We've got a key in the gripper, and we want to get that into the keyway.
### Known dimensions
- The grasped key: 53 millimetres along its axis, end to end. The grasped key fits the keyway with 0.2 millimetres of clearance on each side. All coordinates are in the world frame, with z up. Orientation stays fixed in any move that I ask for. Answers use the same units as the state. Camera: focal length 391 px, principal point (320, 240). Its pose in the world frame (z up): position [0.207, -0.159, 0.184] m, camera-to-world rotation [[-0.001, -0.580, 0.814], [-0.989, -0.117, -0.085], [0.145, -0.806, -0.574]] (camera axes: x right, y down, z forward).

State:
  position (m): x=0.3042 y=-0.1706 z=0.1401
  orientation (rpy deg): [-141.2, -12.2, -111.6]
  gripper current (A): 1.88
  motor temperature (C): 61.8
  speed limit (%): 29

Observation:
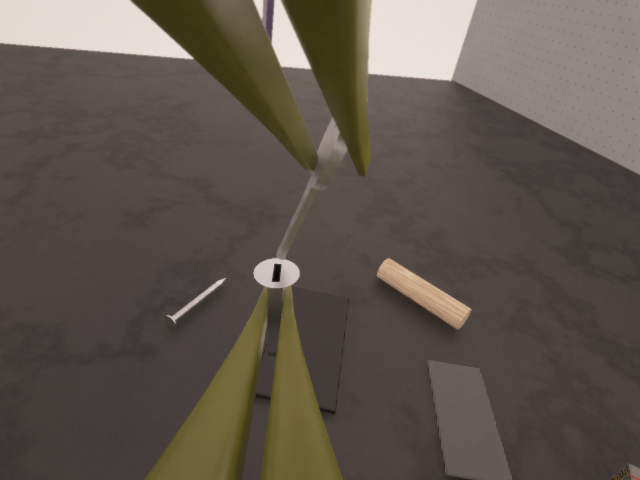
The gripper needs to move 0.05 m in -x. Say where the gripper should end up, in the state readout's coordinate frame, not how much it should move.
x=0.2542 y=-0.1706 z=0.1401

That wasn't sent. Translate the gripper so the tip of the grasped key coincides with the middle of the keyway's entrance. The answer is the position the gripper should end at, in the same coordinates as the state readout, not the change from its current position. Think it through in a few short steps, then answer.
Now at x=0.3042 y=-0.1706 z=0.1401
Move by x=-0.0047 y=0.0001 z=-0.0029
x: 0.3042 - 0.0047 = 0.2995
y: -0.1706 + 0.0001 = -0.1705
z: 0.1401 - 0.0029 = 0.1372
Final answer: x=0.2995 y=-0.1705 z=0.1372
